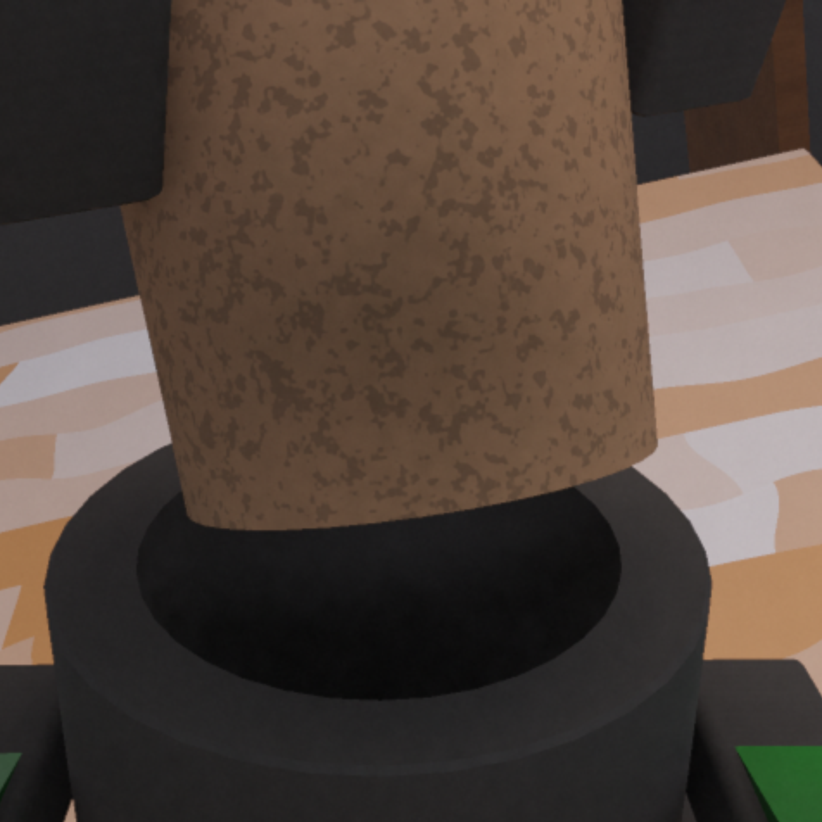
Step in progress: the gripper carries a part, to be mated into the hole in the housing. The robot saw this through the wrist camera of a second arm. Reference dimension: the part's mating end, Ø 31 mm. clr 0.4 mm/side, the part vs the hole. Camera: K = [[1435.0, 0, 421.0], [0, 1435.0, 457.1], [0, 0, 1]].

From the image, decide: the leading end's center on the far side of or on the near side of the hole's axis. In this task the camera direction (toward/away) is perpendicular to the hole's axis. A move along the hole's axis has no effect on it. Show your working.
Leading end at (421, 474), hole at (380, 547)
Gap along the axis ≈ 7.1 mm
Pushed straight in, it lands at (420, 569)
Its miss has a component of 21.8 px to the near side
Scale that way ≈ 8.42 px/mm
Offset = 21.8 / 8.42 = 2.6 mm
=> near side

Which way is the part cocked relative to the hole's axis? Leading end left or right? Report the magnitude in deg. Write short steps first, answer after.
Leading end at (421, 474)
20 mm back along its center line: (373, 149)
If it were straight, that would be at (426, 161)
The difference has a component of 52.8 px left
At about 17.3 px/mm, that's 52.8 / 17.3 = 3.1 mm
Its rear end leans asin(3.1 / 20) = 9° that way, so its leading end points right
=> 9 deg right

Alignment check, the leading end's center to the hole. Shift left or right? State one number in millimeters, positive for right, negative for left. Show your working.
Leading end at (421, 474), hole at (380, 547)
Gap along the axis ≈ 7.1 mm
Pushed straight in, it lands at (420, 569)
Its miss has a component of 40.7 px right
Scale that way ≈ 15.29 px/mm
Offset = 40.7 / 15.29 = 2.7 mm
=> -2.7

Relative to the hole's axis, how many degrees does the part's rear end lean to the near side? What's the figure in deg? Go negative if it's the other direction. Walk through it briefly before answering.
If it were straight, the part would be seen about 60° from end-on
It's seen about 81° from end-on
Its rear end leans 81 - 60 = 21° to the far side, so its leading end points to the near side
=> -21
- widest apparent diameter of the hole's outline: 485 px
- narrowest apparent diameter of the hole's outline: 265 px
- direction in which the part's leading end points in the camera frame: [0.15, 0.98, 0.14]
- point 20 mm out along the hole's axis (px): (379, 264)
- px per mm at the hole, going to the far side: 8.2
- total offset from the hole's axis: 3.7 mm
